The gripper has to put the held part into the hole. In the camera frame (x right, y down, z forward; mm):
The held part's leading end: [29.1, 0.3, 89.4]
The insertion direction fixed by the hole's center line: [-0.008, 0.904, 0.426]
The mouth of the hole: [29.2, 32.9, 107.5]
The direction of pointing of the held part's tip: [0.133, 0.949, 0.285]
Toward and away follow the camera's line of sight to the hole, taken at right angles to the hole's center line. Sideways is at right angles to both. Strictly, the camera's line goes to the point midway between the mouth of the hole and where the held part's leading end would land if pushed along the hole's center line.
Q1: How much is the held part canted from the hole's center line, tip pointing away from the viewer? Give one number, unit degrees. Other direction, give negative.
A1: -5
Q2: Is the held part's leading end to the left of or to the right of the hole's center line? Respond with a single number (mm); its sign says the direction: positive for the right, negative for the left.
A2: 0.5
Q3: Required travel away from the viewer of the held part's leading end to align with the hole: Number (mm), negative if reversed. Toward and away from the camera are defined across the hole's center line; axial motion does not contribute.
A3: 2.5
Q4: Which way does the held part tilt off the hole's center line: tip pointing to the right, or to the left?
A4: Right
